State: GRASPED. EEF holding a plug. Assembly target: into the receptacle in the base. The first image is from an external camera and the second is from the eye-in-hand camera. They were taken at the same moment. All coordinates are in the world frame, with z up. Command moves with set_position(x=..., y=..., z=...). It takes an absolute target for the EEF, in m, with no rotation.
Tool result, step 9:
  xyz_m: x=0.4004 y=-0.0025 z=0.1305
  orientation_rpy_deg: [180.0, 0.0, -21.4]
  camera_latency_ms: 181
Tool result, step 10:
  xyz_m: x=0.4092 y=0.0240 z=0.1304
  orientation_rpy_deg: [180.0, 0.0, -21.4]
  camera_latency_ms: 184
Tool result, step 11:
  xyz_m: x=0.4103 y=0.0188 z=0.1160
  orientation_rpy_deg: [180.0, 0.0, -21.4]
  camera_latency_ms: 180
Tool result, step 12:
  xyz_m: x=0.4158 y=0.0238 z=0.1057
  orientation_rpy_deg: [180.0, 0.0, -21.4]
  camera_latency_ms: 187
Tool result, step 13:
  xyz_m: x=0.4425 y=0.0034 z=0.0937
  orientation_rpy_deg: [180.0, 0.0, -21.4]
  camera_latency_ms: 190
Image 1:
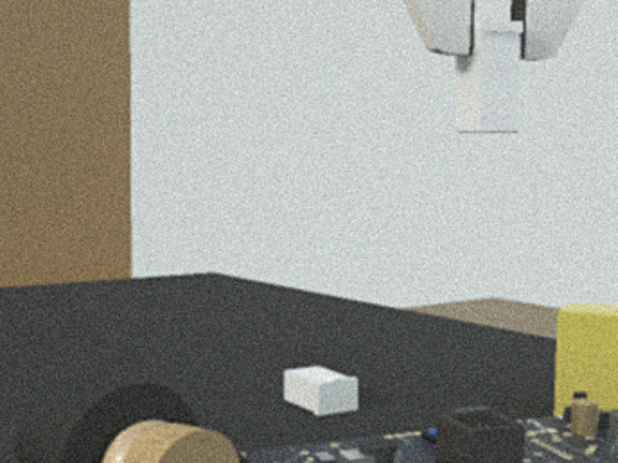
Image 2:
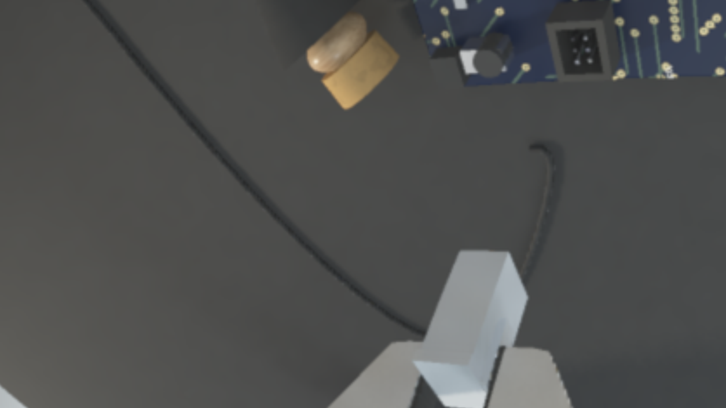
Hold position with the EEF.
set_position(x=0.4425, y=0.0034, z=0.0937)

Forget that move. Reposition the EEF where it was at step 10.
set_position(x=0.4092, y=0.0240, z=0.1304)
